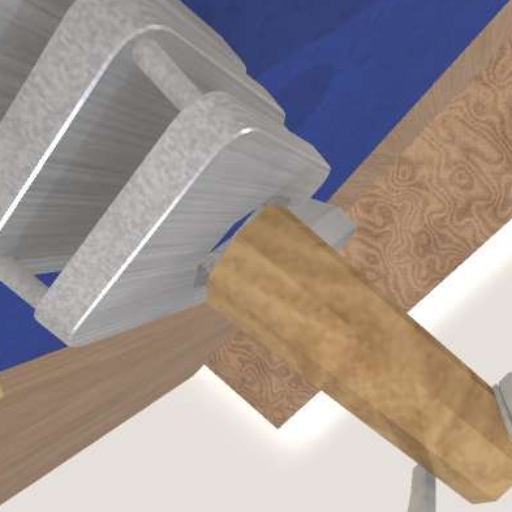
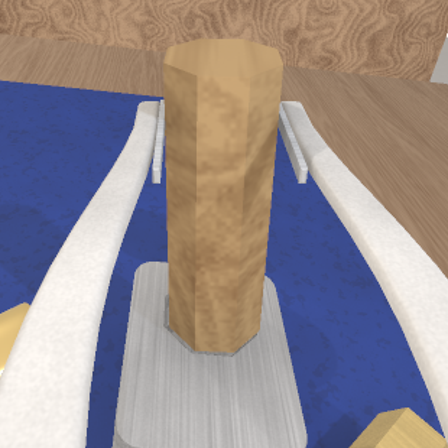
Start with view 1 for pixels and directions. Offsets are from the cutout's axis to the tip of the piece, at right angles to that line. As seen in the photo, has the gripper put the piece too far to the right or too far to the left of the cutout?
It has put it too far to the left.

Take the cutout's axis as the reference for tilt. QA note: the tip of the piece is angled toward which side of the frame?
Left

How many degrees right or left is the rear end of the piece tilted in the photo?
7° right.

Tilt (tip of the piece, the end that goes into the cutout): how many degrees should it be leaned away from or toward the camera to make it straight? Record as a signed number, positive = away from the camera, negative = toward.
-2°

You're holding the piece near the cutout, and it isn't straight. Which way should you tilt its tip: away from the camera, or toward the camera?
toward

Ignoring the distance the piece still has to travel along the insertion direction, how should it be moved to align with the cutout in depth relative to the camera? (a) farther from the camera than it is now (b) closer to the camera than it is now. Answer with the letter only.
a

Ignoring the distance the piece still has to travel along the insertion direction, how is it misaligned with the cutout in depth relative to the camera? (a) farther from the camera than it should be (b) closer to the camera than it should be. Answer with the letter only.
b
